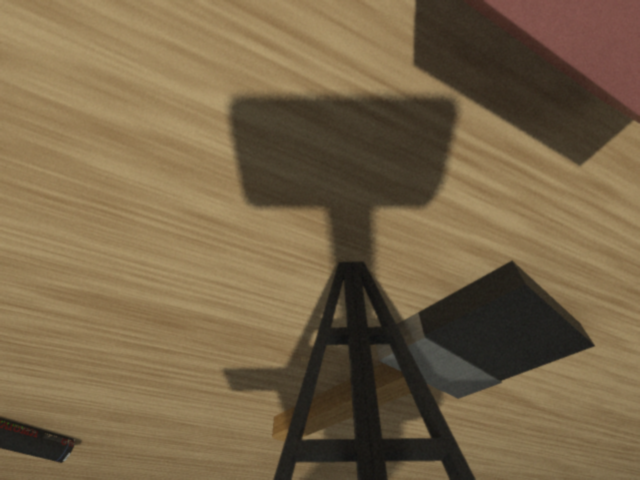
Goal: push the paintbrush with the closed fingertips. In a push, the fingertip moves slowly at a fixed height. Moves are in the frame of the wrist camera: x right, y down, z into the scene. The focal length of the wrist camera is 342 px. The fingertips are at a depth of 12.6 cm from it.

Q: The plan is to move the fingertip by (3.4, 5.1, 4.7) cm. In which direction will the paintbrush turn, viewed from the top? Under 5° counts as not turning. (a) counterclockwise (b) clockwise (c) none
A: c

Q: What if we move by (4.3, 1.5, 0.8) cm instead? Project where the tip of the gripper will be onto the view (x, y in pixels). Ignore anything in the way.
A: (459, 302)

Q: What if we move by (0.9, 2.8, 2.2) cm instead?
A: (366, 325)

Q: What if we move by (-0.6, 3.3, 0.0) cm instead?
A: (334, 353)
